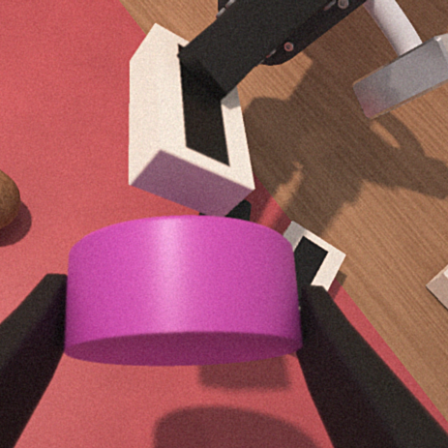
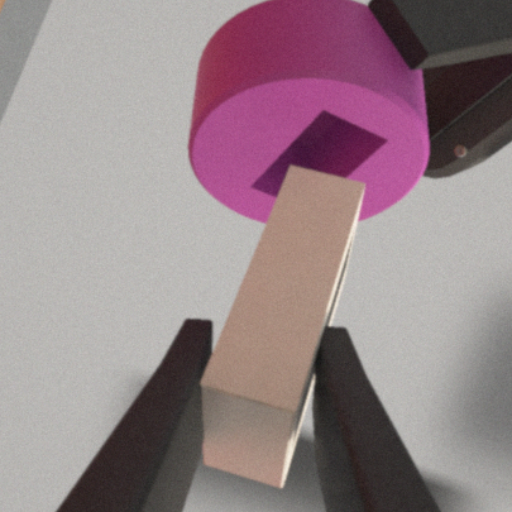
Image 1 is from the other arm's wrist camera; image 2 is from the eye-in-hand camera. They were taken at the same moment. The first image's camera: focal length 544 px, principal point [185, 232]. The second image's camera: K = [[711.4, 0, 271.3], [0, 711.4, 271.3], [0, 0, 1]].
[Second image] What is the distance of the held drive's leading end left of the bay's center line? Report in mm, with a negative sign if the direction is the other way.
-1.2
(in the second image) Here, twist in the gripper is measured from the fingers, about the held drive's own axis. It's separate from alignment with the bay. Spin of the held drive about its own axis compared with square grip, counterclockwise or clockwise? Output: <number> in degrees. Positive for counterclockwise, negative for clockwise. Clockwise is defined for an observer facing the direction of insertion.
-1
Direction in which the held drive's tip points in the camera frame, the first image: [0.05, 0.80, -0.60]
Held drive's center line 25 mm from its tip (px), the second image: [293, 300]
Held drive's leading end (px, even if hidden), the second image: [320, 223]
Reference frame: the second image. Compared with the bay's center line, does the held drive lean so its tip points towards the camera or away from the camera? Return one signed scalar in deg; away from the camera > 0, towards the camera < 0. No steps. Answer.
+9
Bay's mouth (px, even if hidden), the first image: [185, 252]
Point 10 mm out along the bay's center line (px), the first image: [184, 220]
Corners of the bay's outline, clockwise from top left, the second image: [323, 109], [388, 140], [309, 210], [249, 187]
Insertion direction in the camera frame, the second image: [0.04, -0.86, 0.51]
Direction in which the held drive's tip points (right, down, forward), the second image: [0.28, -0.74, 0.61]
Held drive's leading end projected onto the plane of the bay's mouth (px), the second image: [320, 158]
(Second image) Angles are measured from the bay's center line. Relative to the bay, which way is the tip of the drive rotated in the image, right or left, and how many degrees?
Right, 14 degrees
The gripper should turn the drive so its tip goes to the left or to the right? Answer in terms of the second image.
So the tip goes to the left.
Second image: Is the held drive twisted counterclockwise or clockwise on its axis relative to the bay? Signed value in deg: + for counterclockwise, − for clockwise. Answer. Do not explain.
+29
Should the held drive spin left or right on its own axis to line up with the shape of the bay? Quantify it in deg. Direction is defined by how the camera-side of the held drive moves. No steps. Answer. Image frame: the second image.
29° right
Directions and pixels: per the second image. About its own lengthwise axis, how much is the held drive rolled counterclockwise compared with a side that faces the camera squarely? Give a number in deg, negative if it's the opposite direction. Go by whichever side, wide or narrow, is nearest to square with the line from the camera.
+7
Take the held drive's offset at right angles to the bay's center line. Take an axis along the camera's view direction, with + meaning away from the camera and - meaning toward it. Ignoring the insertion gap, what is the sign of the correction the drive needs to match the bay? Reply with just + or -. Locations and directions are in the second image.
+
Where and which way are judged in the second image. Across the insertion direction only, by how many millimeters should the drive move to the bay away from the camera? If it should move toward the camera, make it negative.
+2.6 mm
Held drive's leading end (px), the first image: [192, 187]
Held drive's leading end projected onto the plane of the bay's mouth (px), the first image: [194, 253]
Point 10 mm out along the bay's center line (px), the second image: [315, 195]
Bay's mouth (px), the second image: [315, 164]
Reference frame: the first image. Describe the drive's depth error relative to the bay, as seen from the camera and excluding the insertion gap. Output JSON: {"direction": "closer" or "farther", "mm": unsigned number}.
{"direction": "farther", "mm": 0.8}
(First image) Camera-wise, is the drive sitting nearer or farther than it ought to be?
farther
